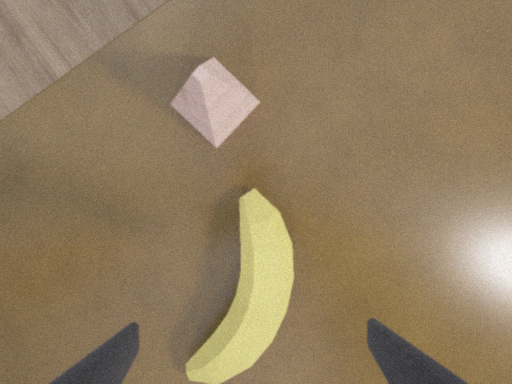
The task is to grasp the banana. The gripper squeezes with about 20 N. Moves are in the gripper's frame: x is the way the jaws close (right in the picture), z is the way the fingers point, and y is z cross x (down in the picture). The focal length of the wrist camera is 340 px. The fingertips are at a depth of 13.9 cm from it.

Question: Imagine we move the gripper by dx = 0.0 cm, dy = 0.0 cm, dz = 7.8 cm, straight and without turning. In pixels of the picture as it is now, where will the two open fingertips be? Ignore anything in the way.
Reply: (179, 277) and (325, 275)

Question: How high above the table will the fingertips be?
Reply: 1.6 cm

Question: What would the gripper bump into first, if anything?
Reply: Nothing
